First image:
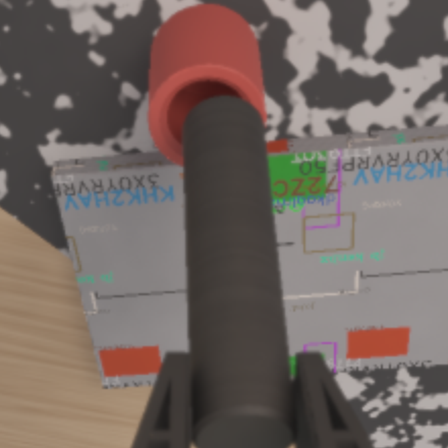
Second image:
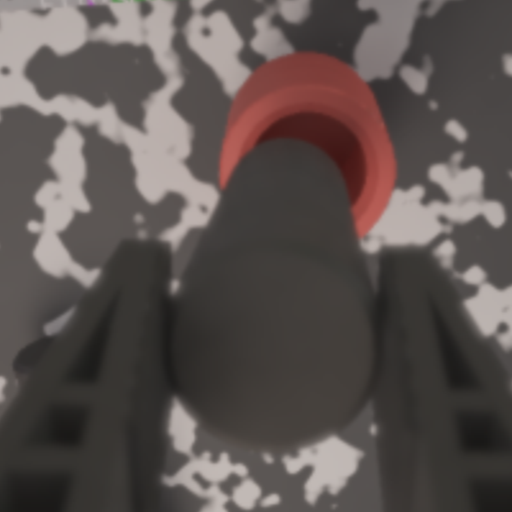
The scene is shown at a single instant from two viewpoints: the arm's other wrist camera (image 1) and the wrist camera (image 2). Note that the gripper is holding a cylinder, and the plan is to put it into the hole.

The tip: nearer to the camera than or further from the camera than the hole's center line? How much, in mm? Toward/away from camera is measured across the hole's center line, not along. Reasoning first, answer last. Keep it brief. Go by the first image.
The first image: tip at x=223, y=127, hole at x=207, y=121
The second image: tip at x=285, y=199, hole at x=307, y=173
Let g be the gap along the axis, d the offset away from the first image's camera, and s the offset to the right in the first image
s ≈ 4.0 mm
In the first image it looks 1.7 mm out along the axis: 0.51 g + 0.86 d - 0.01 s = 1.7
In the second image it looks 3.9 mm out along the axis: 0.26 g - 0.97 d - 0.03 s = 3.9
Solving: g = 7.2 mm, d = -2.2 mm
Final answer: nearer, 2.2 mm

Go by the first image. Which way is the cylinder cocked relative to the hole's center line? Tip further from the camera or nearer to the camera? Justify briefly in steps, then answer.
Tip at x=223, y=127
50 mm back along its center line: x=233, y=275
If it were straight, that would be at x=230, y=252
The difference has a component of 24.3 px further from the camera
At about 3.62 px/mm, that's 24.3 / 3.62 = 6.7 mm
Its back end leans asin(6.7 / 50) = 8° that way, so its tip points nearer to the camera
Final answer: nearer

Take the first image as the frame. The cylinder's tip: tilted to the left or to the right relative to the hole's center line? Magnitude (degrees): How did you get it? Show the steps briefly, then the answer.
Tip at x=223, y=127
50 mm back along its center line: x=233, y=275
If it were straight, that would be at x=230, y=252
The difference has a component of 2.0 px to the right
At about 4.63 px/mm, that's 2.0 / 4.63 = 0.4 mm
Its back end leans asin(0.4 / 50) = 0° that way
Final answer: 0 degrees
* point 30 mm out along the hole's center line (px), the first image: x=209, y=188
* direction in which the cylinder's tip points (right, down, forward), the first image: [-0.02, -0.81, 0.58]
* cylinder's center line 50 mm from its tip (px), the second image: x=280, y=257
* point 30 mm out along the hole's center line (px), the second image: x=311, y=225
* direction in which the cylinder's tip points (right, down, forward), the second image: [0.00, -0.26, 0.96]
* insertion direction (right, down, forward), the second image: [-0.02, -0.39, 0.92]
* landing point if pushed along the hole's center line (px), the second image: x=285, y=187
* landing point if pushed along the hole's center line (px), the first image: x=222, y=112
